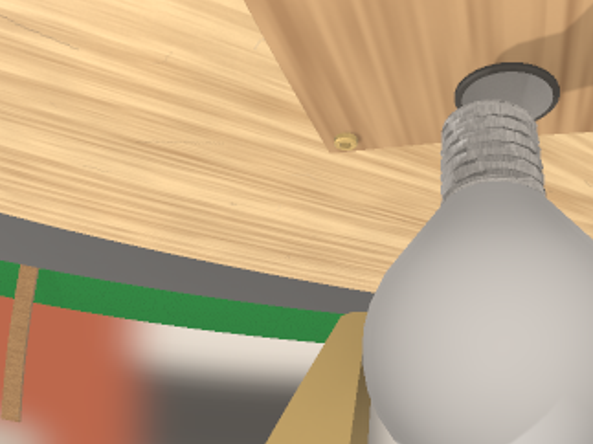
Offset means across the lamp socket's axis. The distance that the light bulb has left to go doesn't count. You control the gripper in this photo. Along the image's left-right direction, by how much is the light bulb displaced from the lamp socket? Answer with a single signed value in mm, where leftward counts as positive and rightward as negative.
+3.8 mm
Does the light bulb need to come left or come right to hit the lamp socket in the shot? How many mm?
Right, 3.8 mm
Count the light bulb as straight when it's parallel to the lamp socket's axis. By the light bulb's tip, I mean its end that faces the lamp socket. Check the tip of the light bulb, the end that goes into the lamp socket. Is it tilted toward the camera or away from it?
Away from it
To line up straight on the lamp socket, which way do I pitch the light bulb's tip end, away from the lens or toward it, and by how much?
Toward the lens, 8°
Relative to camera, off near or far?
Near
